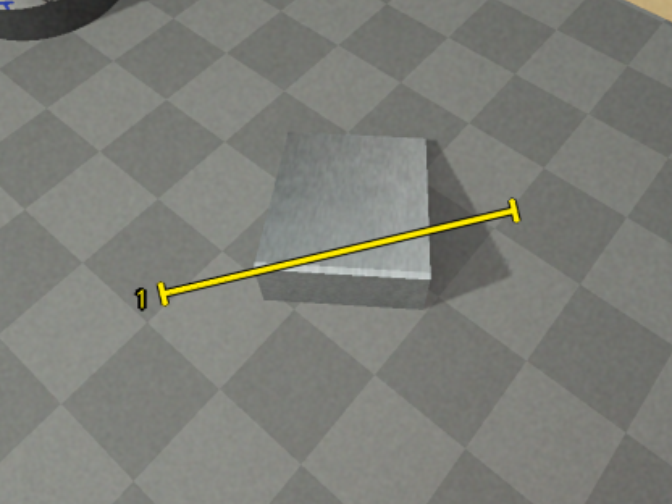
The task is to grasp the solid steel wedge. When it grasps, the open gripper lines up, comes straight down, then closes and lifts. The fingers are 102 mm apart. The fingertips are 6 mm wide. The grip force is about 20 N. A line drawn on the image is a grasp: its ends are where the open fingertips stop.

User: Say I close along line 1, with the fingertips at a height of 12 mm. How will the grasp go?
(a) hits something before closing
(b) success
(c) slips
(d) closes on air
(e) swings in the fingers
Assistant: b
